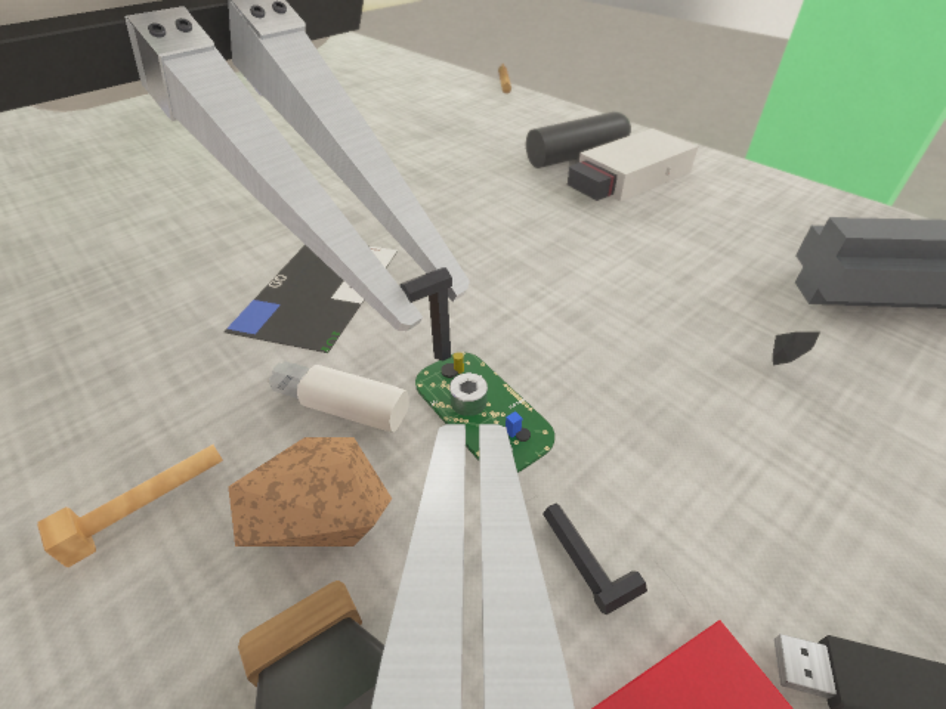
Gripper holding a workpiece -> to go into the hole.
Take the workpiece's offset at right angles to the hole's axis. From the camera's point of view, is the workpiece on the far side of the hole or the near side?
The near side
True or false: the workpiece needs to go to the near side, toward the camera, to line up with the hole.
False
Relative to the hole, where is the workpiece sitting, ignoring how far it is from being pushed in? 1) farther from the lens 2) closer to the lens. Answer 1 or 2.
2
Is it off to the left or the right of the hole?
left
